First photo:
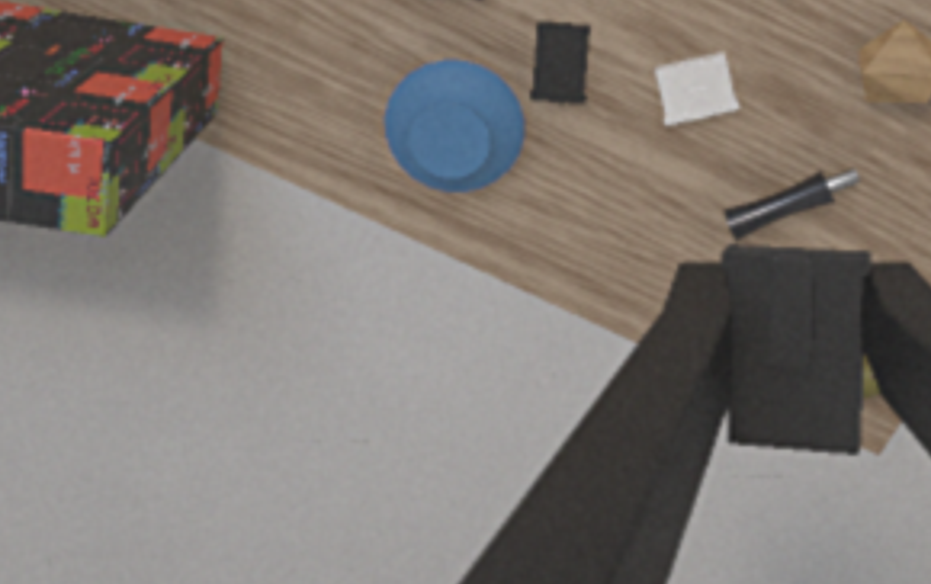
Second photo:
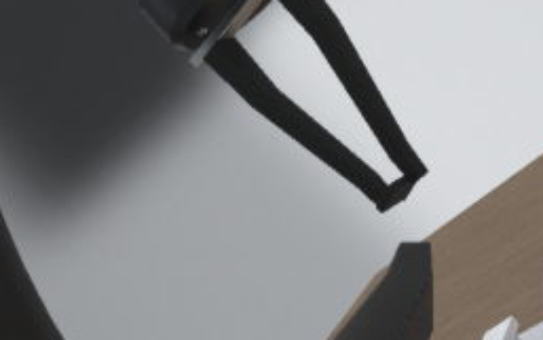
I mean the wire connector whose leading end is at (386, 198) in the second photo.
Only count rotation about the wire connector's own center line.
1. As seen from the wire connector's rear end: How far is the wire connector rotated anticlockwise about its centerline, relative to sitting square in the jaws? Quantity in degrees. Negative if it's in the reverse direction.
-14
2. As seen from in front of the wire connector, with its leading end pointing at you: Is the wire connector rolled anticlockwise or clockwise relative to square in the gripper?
Anticlockwise
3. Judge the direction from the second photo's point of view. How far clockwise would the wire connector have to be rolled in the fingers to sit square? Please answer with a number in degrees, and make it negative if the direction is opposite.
14
